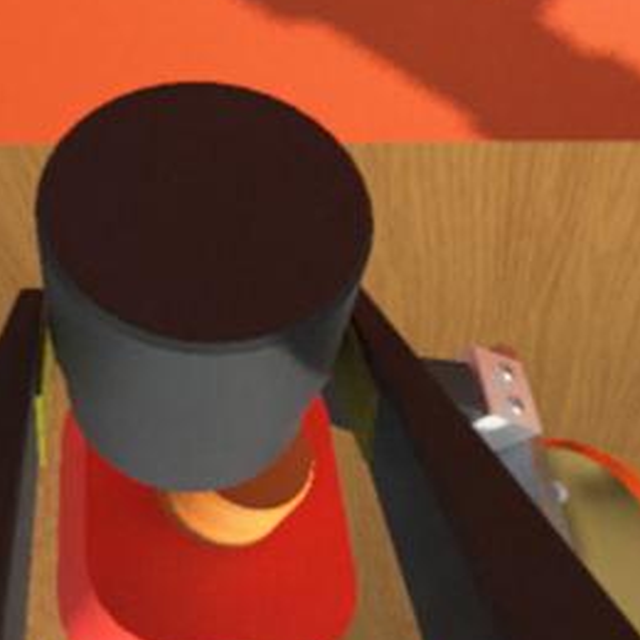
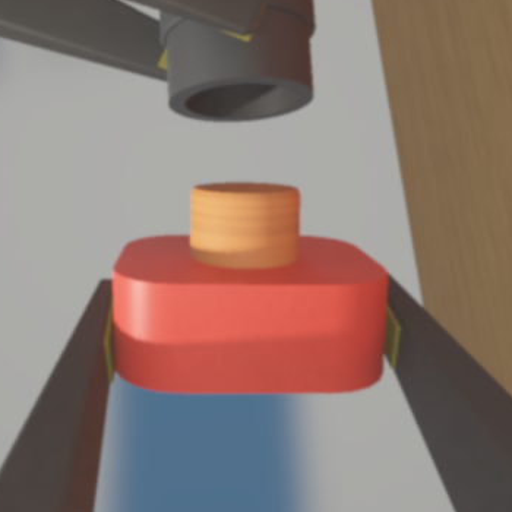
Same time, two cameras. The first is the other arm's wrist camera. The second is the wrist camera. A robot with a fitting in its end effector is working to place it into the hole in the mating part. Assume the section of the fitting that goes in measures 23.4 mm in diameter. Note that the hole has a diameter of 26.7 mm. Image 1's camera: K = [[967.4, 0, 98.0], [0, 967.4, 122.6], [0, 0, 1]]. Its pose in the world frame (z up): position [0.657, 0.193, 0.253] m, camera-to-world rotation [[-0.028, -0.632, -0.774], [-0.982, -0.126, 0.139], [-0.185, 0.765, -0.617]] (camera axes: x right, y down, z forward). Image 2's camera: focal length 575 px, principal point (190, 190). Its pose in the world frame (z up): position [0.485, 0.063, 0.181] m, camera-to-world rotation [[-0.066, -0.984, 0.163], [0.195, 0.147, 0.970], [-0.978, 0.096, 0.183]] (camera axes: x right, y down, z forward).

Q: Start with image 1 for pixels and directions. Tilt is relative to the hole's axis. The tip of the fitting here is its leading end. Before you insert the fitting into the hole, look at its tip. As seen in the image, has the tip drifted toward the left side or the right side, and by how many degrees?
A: The right side, 15 degrees

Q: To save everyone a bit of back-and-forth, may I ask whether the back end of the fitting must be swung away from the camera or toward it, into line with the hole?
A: Away

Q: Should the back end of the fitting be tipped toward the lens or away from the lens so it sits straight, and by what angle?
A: Away from the lens, 6°
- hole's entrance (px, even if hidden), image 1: (185, 371)
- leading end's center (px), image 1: (247, 441)
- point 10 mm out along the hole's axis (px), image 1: (182, 402)
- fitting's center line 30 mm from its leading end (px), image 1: (188, 512)
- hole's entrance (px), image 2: (240, 102)
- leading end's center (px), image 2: (245, 187)
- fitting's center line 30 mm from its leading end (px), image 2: (243, 322)
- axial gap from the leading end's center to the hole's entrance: 22 mm
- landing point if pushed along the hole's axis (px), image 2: (240, 87)
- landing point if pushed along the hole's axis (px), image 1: (262, 376)
